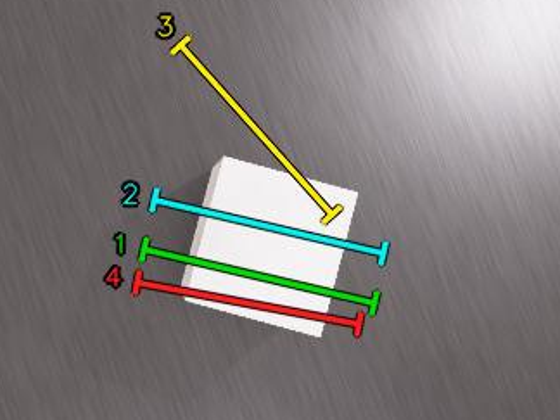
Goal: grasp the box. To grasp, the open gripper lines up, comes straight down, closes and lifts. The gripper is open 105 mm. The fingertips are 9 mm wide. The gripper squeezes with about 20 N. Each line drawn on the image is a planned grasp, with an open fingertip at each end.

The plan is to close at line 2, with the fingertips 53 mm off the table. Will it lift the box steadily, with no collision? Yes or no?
Yes
